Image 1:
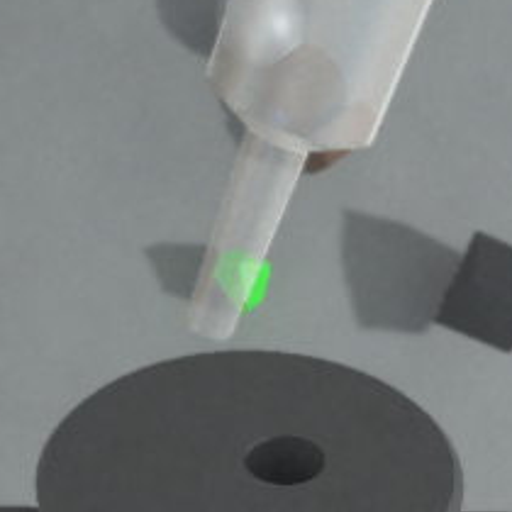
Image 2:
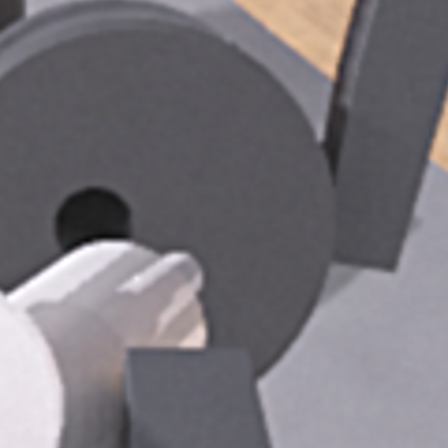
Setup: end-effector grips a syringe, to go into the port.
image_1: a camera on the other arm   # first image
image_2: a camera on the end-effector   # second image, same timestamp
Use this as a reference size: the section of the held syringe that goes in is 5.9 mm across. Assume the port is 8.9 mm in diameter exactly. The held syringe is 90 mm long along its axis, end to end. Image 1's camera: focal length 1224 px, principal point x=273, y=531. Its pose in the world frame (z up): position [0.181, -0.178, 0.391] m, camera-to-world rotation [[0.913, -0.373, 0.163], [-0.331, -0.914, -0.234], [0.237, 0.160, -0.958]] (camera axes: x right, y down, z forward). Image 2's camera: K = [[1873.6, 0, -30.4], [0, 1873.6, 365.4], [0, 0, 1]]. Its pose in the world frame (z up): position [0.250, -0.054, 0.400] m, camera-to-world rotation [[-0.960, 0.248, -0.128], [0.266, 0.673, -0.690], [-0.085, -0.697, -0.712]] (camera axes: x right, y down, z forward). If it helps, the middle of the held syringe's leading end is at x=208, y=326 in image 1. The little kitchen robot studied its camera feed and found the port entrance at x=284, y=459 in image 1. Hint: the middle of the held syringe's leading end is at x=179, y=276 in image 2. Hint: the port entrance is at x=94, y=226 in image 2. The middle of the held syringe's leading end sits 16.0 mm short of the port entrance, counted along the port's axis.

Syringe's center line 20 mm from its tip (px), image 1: x=277, y=139
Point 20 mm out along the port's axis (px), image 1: x=290, y=295
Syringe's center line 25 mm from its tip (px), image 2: x=113, y=333
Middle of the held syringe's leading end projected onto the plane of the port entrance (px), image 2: x=164, y=245
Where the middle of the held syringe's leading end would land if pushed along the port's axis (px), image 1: x=210, y=454

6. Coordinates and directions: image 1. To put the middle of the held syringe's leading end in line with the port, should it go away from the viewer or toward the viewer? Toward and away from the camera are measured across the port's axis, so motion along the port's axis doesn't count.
Toward

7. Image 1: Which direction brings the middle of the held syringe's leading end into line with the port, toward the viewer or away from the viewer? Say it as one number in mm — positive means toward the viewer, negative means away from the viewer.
1

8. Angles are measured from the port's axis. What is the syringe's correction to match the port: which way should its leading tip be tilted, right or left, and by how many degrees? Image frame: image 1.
Right, 19 degrees

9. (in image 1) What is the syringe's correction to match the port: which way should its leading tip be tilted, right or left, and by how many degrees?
Right, 19 degrees

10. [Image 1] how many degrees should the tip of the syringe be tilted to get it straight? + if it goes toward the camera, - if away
-3°

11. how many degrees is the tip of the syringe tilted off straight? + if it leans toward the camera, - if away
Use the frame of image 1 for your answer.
+3°

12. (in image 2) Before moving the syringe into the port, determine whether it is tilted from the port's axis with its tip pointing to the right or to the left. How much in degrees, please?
19 degrees right
